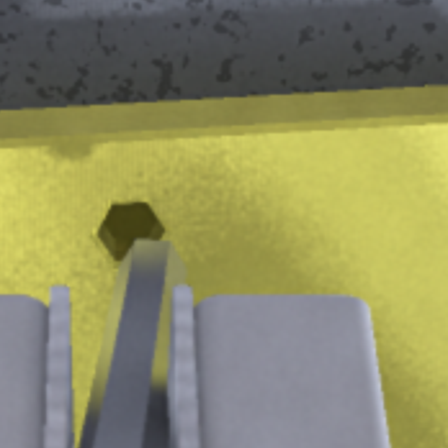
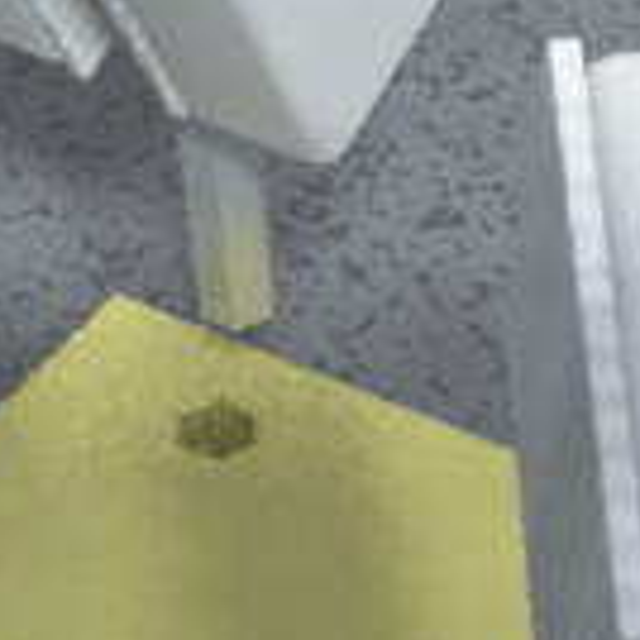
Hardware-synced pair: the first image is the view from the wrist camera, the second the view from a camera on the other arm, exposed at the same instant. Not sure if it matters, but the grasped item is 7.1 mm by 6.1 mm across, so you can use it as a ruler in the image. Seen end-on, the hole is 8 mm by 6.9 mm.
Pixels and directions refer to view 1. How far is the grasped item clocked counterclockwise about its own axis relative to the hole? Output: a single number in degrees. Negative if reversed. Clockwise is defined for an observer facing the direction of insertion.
-3

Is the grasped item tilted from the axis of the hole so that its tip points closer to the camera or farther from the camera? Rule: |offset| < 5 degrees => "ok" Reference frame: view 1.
ok

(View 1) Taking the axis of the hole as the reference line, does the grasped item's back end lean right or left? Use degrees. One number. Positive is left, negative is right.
+5

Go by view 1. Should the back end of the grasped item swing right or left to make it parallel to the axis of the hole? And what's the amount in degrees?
Right, 5 degrees

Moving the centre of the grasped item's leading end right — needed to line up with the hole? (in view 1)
No
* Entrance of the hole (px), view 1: [131, 233]
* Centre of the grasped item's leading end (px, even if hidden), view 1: [153, 266]
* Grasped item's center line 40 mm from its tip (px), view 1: [124, 441]
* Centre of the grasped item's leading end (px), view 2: [239, 309]
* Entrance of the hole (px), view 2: [216, 425]
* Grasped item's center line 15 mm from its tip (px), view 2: [222, 165]
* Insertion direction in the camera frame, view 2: [0.02, 0.80, 0.60]
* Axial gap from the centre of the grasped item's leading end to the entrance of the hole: 13.8 mm
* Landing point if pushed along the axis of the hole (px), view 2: [241, 427]
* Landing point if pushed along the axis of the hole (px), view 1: [148, 225]

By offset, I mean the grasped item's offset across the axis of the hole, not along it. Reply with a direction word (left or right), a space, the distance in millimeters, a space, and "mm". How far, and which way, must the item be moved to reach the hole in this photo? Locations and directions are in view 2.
left 2.2 mm
